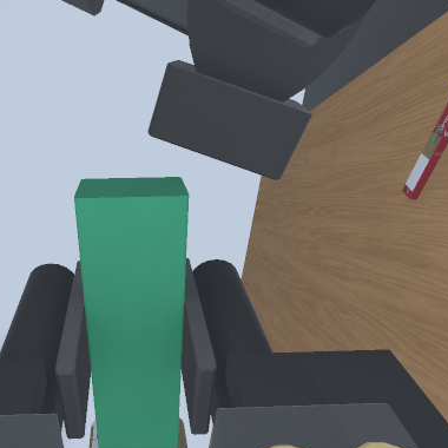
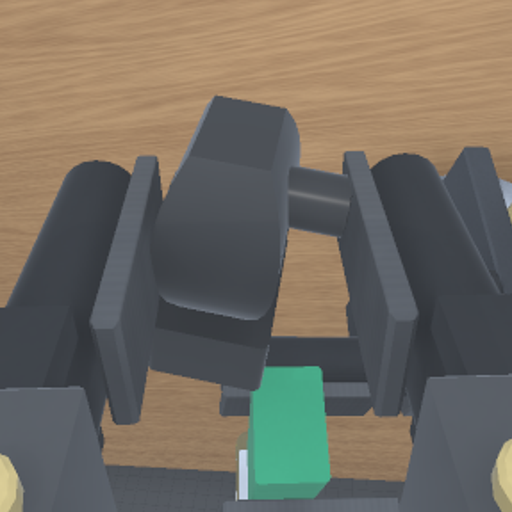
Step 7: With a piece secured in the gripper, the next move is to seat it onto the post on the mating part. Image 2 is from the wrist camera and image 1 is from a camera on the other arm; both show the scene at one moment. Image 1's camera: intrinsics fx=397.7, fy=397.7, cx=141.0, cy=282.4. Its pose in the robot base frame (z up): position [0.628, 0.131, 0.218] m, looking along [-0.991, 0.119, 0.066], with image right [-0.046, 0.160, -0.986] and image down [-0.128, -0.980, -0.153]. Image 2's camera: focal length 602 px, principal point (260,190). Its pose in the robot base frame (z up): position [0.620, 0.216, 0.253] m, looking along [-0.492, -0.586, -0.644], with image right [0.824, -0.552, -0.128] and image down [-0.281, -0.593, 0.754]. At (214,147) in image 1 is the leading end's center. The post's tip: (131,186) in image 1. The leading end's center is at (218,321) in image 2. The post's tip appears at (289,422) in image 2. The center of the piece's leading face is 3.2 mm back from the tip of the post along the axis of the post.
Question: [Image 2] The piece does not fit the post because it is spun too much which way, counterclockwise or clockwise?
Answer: clockwise
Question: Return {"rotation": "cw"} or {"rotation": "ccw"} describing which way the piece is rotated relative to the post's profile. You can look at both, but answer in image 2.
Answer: {"rotation": "cw"}
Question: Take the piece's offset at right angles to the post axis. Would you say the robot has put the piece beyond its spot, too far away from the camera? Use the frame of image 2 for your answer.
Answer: Yes
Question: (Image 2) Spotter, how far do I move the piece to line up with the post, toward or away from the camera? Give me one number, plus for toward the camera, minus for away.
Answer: +12 mm
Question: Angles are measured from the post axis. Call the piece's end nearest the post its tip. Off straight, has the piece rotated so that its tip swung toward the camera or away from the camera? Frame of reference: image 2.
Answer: Toward the camera
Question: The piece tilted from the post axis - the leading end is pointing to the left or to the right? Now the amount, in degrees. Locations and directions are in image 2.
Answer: left, 4 degrees
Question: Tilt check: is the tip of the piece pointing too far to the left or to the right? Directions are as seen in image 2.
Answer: left
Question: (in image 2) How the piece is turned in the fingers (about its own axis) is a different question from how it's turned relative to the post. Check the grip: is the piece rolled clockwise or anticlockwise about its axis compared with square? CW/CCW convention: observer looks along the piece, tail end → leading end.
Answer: clockwise
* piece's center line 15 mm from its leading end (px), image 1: (257,35)
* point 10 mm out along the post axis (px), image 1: (129,105)
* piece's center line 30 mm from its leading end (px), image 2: (239,142)
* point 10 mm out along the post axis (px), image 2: (296,402)
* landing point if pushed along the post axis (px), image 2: (219,329)
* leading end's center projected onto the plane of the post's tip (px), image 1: (213,168)
